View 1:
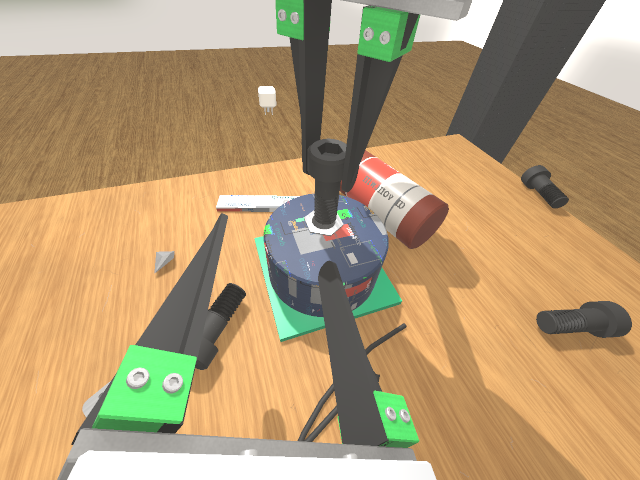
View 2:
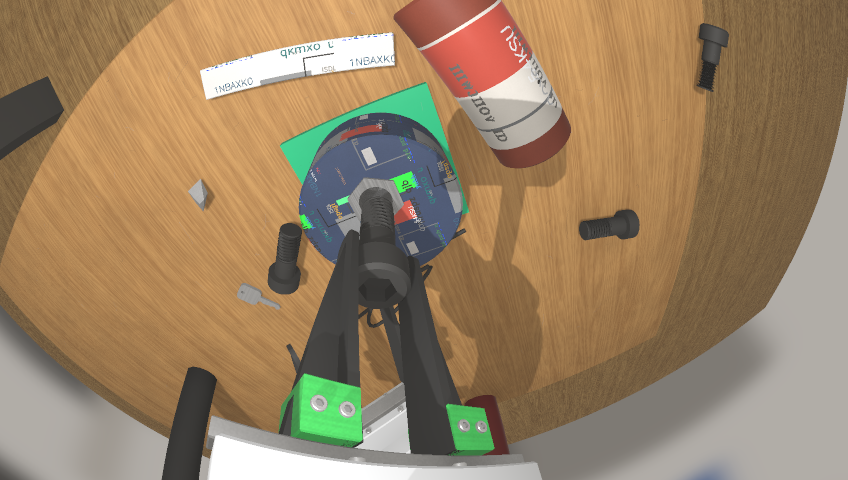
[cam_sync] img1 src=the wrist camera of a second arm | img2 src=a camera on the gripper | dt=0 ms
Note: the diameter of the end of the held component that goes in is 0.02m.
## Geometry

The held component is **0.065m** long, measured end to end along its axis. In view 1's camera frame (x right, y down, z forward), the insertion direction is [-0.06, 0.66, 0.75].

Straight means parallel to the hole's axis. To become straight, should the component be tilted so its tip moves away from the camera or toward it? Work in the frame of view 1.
It should be tilted so its tip moves toward the camera.
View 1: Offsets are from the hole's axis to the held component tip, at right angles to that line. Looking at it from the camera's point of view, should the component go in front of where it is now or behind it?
behind
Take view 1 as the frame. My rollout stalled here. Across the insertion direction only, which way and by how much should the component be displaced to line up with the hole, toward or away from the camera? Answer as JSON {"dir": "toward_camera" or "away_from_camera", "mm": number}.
{"dir": "away_from_camera", "mm": 1.6}
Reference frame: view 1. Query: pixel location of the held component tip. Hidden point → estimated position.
(325, 216)
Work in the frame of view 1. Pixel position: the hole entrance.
(323, 220)
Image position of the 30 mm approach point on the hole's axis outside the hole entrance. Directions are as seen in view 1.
(326, 194)
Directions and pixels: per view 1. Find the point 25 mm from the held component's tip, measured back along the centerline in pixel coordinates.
(326, 194)
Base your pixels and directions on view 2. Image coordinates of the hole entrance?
(375, 202)
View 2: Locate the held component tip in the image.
(377, 209)
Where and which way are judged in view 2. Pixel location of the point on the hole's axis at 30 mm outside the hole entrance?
(376, 229)
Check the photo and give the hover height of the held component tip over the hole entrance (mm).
6.4 mm
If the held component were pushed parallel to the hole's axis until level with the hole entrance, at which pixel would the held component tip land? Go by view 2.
(377, 204)
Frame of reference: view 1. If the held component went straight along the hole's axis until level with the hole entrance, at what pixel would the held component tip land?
(324, 222)
